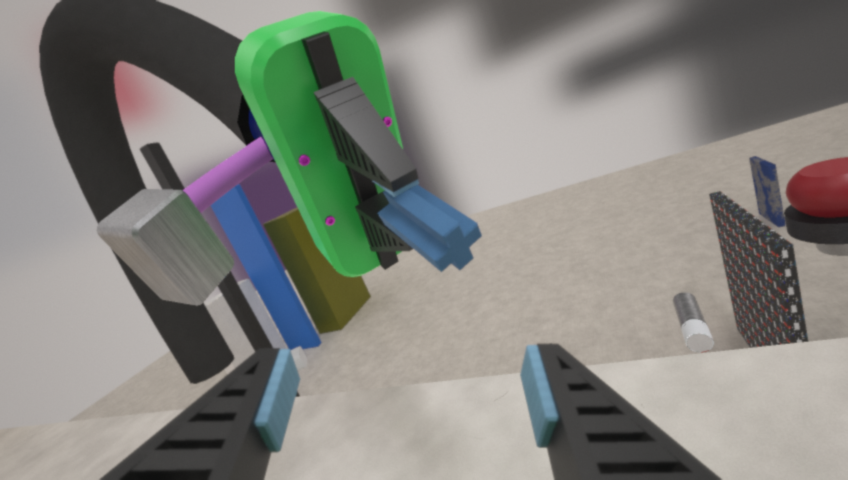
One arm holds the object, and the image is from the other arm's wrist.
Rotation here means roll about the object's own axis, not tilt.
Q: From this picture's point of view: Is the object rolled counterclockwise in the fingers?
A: Yes
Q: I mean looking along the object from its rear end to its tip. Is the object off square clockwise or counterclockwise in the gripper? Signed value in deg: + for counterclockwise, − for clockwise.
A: -13
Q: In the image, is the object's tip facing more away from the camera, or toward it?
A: Toward
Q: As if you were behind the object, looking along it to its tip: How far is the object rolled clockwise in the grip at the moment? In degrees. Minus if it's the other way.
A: +13
